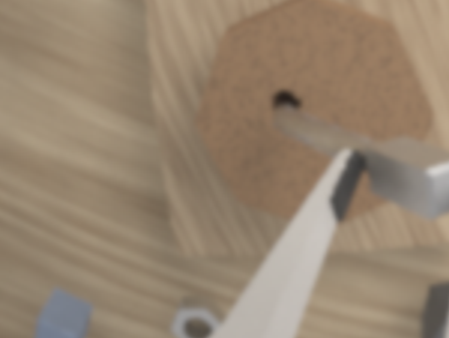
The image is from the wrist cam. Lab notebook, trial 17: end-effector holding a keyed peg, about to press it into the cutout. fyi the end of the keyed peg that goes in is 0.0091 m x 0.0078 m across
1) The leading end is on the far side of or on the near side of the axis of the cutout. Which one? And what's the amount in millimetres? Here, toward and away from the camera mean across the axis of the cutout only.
2 mm to the far side
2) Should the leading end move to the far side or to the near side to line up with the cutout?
near side
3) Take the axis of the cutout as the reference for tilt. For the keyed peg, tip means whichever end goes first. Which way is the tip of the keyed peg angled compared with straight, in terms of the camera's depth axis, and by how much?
Away from the camera, 10.8°
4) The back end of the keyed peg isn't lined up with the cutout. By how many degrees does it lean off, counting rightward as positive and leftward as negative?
+26.7°
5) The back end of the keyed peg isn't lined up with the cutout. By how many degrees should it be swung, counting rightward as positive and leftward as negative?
-26.7°
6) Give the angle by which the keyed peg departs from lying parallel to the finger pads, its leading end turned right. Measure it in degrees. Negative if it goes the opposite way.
-50.0
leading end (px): (283, 118)
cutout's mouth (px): (284, 103)
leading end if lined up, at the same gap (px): (282, 112)
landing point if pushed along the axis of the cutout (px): (285, 109)
